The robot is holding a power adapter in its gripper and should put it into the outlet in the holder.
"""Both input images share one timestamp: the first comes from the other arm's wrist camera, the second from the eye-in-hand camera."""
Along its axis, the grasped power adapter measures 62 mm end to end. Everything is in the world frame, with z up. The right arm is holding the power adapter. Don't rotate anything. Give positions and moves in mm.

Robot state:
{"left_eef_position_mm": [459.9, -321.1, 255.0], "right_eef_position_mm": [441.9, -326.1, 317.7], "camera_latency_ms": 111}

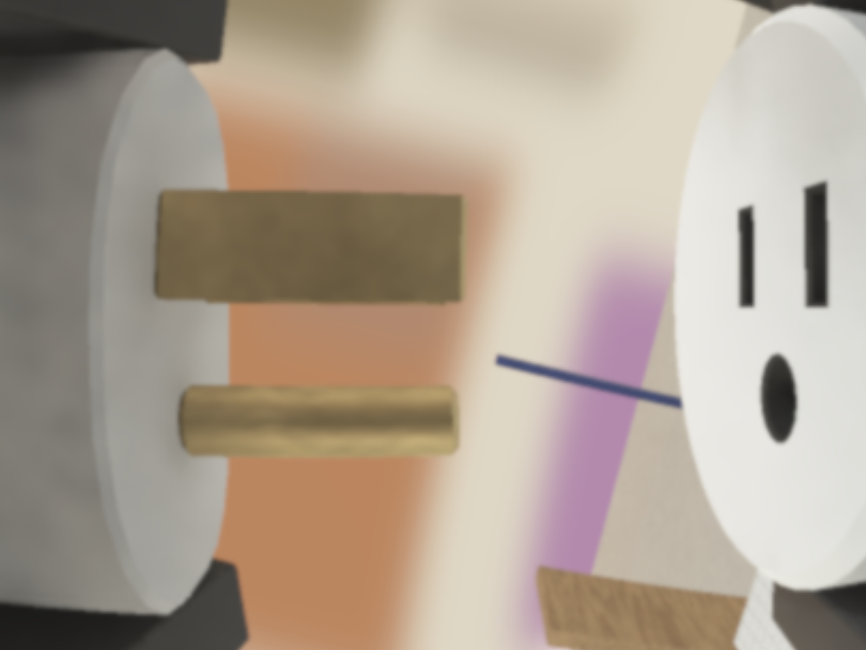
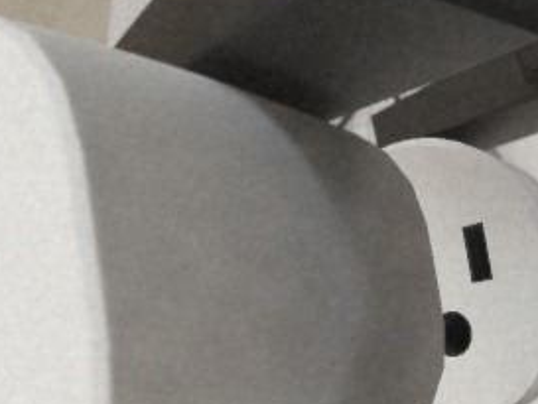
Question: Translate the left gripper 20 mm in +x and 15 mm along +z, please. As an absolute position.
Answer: [479.9, -321.1, 270.0]
